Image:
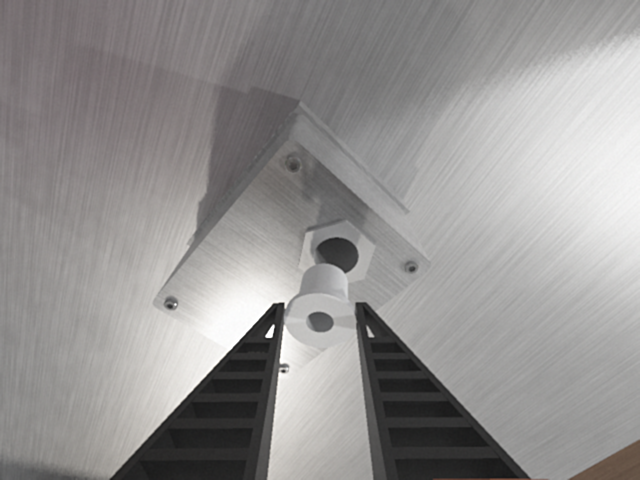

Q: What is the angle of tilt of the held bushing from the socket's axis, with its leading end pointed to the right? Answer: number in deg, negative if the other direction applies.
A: 5.0
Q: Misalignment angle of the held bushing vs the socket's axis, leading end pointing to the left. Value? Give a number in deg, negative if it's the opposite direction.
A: -5.0
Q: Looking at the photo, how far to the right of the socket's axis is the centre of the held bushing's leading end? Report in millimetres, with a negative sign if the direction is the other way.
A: -4.1
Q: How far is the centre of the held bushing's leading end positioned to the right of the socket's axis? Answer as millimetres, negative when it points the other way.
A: -4.1
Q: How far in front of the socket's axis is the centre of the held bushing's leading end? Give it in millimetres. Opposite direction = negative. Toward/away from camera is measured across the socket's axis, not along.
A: -4.5
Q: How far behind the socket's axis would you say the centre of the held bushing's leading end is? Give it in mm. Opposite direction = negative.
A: 4.5
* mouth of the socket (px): [336, 257]
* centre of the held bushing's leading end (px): [324, 282]
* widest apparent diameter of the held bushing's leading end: 46 px
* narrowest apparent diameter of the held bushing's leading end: 37 px
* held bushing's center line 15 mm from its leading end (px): [320, 316]
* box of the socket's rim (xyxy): [313, 237, 358, 275]
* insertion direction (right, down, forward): [-0.01, -0.51, 0.86]
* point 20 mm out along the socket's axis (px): [339, 296]
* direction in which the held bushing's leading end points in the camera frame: [0.08, -0.51, 0.86]
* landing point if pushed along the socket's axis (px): [324, 269]
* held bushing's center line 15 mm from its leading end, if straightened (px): [325, 316]
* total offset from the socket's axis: 6.1 mm
